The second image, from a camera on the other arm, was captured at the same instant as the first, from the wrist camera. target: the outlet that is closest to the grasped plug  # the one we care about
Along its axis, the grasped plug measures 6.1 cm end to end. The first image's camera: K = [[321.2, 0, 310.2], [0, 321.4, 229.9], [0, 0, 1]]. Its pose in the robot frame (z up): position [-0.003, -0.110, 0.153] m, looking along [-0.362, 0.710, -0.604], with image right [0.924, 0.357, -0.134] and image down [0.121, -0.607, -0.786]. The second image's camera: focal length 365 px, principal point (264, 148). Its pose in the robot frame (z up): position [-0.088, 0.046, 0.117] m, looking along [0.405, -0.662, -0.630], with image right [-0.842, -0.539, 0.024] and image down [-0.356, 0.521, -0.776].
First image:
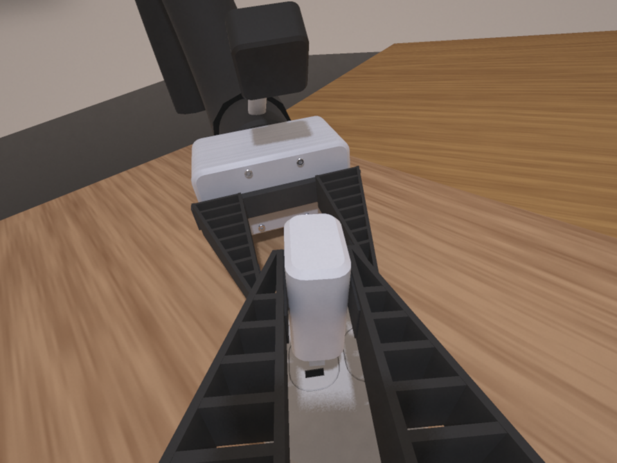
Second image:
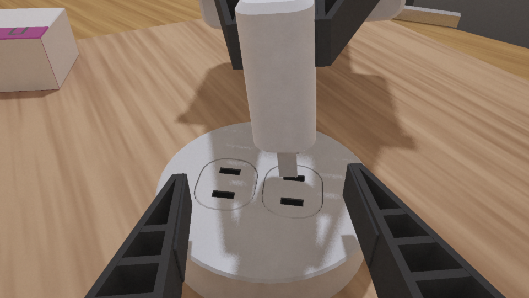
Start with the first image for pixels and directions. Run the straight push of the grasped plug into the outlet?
Not yet. Tilt the grasped plug's tail end 7 degrees to the left, pivoting on its tip. Shift the grasped plug 1.8 mm to the left and 2.4 mm away from the viewer. Then slide it straight in.
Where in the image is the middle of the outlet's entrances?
(313, 359)
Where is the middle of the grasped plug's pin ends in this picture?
(315, 350)
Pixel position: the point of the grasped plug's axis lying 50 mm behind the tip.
(315, 264)
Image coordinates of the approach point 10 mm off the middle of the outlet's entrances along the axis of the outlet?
(310, 346)
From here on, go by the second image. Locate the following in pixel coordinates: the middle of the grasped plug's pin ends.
(289, 164)
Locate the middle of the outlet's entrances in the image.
(293, 189)
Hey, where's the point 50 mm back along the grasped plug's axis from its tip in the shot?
(279, 27)
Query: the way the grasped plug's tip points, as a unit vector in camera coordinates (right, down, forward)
[0.10, 0.79, 0.61]
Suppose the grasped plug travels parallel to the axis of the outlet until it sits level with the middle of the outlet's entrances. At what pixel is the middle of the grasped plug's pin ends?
(287, 184)
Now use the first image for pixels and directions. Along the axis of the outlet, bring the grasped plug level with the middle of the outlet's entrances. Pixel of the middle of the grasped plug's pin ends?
(318, 363)
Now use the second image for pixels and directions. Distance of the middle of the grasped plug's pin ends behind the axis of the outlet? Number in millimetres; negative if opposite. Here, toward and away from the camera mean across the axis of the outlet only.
2.2
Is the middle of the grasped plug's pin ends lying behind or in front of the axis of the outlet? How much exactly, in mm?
Behind, 2.2 mm
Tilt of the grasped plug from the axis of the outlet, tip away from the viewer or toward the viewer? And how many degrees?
0 degrees
